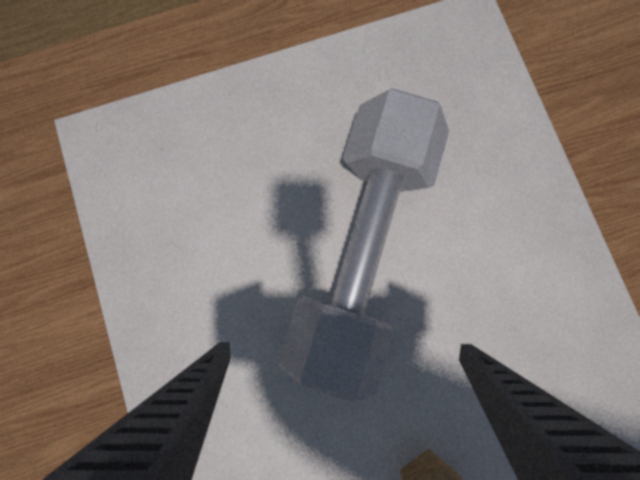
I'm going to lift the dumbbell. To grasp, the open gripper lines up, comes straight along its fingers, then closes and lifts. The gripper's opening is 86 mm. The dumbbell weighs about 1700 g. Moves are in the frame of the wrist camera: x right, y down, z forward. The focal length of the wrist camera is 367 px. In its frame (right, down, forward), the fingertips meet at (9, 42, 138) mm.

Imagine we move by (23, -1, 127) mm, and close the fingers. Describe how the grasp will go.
A finger hits the dumbbell on the way in.
